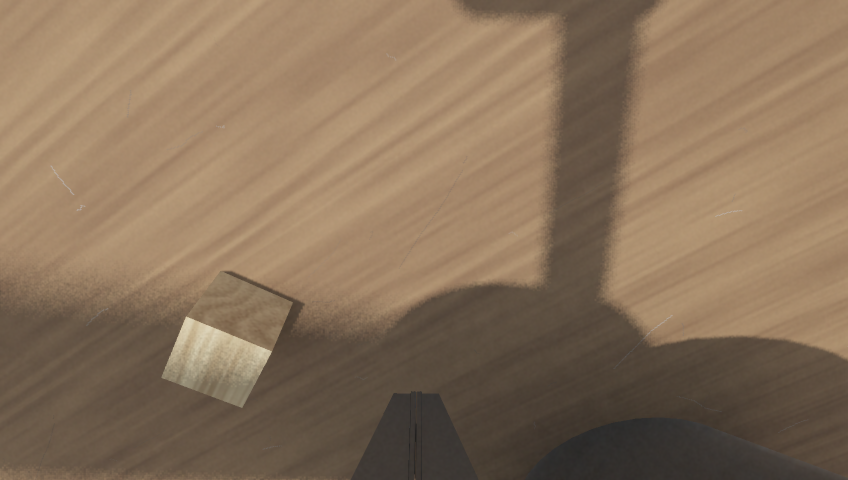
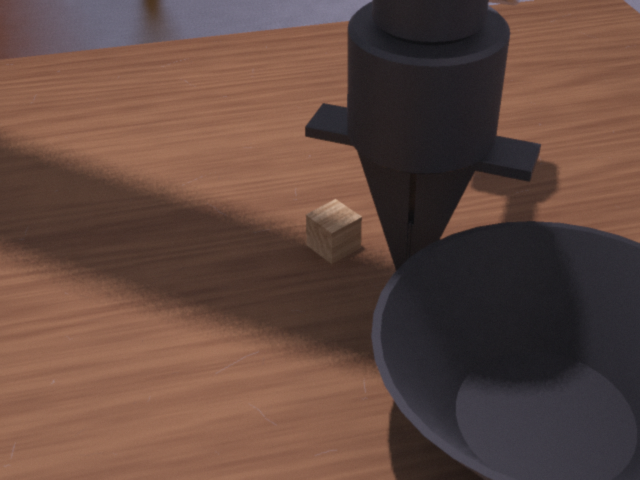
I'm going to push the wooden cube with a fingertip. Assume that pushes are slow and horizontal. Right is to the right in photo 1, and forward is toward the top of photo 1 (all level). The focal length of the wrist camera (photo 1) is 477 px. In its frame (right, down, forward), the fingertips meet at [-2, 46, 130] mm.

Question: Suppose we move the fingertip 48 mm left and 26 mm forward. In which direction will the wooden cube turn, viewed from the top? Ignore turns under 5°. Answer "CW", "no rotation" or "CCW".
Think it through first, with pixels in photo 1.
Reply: The push goes from [416, 407] to [223, 331].
In photo 1, it goes mostly left.
The center of mass is at [231, 337]. Projected to the push's height, it's at [224, 348].
The push's line passes above the center of mass.
Pushing left, above the center of mass, turns it counterclockwise.
Answer: CCW
